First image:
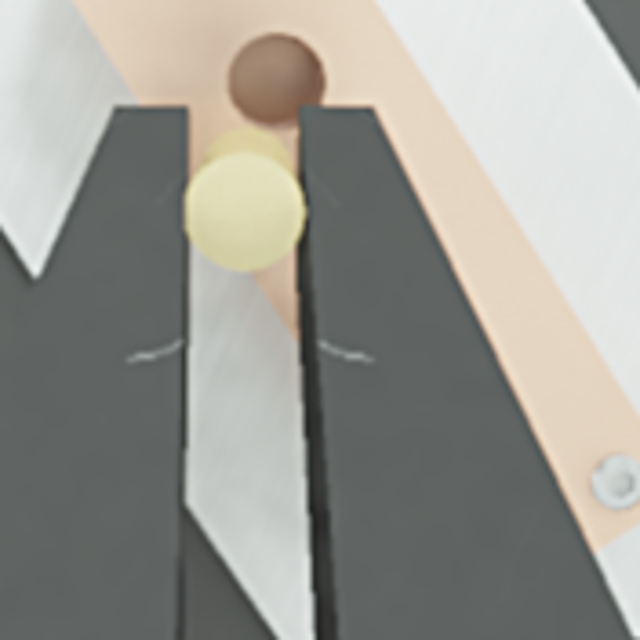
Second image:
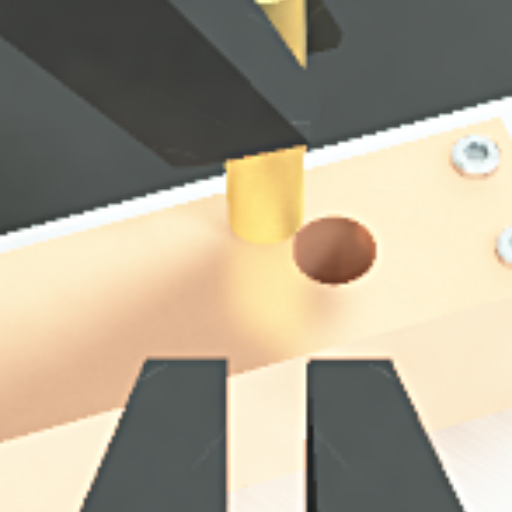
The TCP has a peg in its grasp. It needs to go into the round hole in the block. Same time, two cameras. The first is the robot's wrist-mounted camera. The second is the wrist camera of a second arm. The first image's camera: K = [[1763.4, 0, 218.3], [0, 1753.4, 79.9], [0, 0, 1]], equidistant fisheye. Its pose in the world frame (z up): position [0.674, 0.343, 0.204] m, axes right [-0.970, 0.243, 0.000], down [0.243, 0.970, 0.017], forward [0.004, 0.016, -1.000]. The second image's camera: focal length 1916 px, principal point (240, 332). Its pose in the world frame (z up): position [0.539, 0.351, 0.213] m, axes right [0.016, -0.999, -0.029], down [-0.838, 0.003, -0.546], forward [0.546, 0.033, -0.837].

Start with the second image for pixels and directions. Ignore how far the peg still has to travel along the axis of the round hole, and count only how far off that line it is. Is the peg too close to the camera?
No.

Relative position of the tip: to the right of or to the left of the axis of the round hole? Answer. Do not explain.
Left

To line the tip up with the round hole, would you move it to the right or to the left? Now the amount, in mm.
Right, 8.0 mm

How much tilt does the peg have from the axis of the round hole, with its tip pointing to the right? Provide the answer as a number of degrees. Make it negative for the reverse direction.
-0.1

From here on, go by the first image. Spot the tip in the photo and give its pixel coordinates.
(246, 173)

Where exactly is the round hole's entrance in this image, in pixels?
(276, 82)

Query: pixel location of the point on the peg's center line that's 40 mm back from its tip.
(243, 212)

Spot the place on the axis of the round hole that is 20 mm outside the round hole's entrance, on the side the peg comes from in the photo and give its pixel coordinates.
(284, 86)

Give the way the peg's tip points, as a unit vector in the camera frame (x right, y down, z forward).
[0.02, -0.02, 1.00]

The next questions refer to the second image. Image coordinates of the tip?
(266, 214)

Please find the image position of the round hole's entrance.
(334, 250)

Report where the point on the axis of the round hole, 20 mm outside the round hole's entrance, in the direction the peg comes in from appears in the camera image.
(336, 142)

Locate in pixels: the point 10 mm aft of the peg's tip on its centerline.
(264, 160)

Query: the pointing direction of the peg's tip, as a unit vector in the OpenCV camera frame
[0.03, 0.56, 0.83]

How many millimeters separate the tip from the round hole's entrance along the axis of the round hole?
0.2 mm

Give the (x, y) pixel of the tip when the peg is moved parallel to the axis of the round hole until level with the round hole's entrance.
(266, 215)

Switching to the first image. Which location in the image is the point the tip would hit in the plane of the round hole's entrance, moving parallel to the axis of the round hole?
(246, 173)

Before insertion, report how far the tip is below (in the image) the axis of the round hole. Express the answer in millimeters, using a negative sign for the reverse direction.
9.0

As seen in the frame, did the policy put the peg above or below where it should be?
Below
